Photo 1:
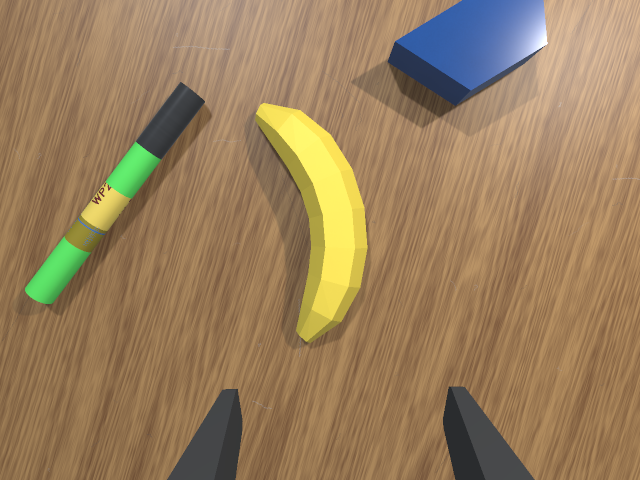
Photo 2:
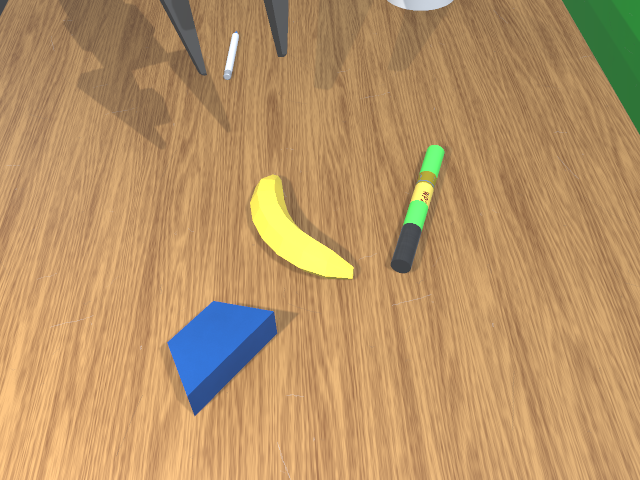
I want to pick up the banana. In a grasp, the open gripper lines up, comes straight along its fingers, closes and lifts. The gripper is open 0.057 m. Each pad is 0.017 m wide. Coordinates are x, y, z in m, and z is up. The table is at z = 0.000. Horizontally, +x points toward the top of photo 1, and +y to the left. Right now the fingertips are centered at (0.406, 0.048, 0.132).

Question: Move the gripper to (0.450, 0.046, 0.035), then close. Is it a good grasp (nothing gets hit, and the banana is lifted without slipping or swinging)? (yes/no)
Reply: no
